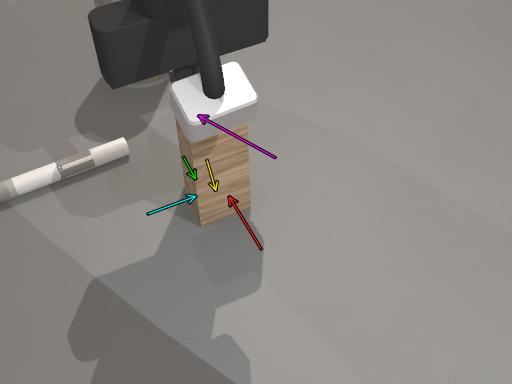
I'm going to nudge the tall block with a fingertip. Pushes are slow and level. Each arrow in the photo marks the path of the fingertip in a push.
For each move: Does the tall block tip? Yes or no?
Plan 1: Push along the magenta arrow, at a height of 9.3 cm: Yes
